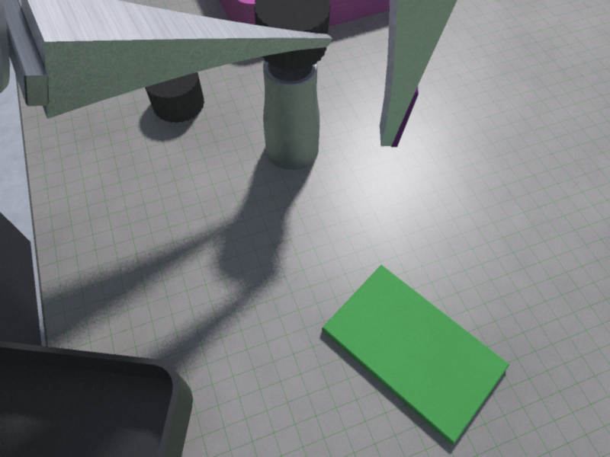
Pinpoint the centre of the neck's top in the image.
(290, 65)
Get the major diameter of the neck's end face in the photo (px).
53
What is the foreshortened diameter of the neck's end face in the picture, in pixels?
36
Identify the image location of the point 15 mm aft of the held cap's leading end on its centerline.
(292, 19)
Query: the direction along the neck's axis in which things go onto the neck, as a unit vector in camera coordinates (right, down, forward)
[-0.01, 0.50, 0.87]
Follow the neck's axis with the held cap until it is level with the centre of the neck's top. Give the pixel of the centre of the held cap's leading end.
(292, 64)
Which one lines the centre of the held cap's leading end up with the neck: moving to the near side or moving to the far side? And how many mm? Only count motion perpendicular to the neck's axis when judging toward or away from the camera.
0.6 mm to the near side
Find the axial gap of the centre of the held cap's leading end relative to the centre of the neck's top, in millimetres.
12.5
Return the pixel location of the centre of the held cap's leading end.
(291, 44)
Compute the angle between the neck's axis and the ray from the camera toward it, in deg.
49
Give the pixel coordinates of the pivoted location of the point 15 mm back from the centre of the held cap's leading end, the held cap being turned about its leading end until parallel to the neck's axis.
(291, 18)
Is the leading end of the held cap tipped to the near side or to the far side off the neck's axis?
Far side
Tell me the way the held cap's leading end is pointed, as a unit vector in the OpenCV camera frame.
[-0.04, 0.45, 0.89]
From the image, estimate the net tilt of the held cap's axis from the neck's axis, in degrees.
3
